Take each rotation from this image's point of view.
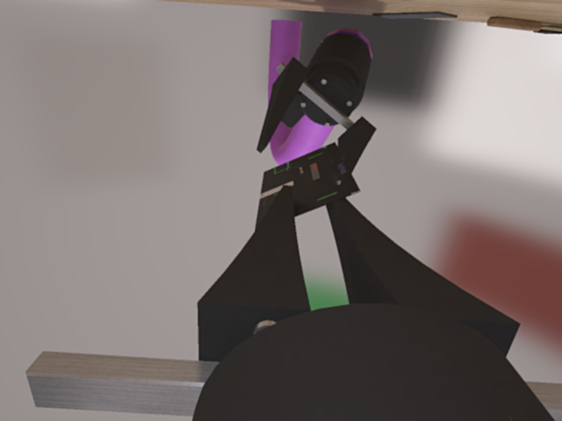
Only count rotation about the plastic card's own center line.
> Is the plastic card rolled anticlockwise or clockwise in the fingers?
anticlockwise
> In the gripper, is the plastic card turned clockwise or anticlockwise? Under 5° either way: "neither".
anticlockwise
